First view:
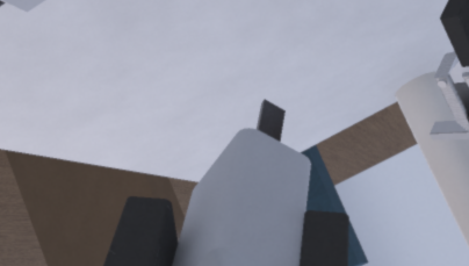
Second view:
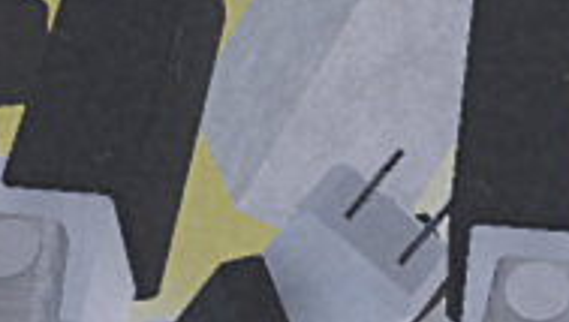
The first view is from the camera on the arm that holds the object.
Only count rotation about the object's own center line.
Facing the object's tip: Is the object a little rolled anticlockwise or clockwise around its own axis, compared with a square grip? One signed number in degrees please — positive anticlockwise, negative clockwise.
30.7
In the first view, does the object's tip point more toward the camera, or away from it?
away
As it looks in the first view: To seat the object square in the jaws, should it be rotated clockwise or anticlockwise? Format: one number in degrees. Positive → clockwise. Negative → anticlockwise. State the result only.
-30.7
